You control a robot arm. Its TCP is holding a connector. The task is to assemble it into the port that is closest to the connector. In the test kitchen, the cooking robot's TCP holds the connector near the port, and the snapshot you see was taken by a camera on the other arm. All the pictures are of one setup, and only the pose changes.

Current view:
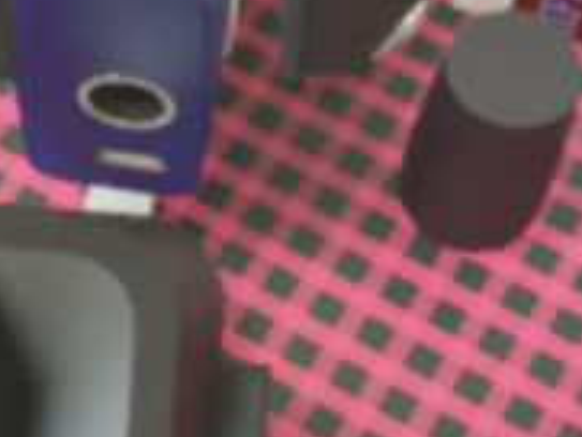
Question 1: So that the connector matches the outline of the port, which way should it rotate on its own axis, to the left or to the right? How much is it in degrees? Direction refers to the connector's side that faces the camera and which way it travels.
0 degrees

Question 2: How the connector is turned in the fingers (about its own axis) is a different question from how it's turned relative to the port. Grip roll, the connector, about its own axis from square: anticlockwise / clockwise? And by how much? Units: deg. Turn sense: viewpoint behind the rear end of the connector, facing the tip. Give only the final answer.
Clockwise, 9 degrees

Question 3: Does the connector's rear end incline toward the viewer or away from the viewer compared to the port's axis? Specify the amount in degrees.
0 degrees

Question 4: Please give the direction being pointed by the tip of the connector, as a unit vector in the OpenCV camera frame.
[0.17, -0.88, 0.45]

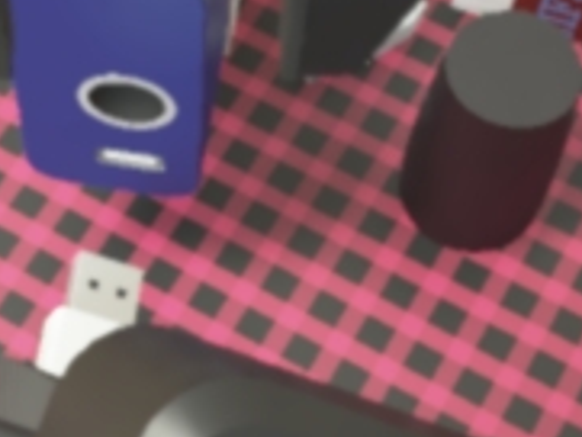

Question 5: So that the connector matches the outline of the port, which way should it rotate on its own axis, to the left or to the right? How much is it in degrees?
Left, 23 degrees

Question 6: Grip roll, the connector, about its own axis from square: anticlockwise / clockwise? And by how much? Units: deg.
Anticlockwise, 6 degrees

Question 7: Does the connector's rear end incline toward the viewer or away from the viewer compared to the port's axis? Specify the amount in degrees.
Toward, 1 degree

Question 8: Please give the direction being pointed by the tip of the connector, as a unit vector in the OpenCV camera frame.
[0.16, -0.88, 0.45]

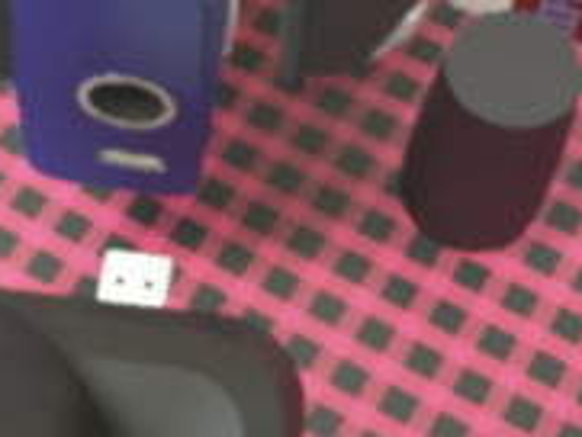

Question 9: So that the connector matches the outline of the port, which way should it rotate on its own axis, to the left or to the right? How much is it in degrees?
Right, 6 degrees

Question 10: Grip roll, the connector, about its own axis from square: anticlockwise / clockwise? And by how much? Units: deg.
0 degrees

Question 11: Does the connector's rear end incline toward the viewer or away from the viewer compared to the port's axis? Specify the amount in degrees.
Away, 4 degrees

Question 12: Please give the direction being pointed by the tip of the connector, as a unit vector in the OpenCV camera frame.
[0.17, -0.91, 0.37]
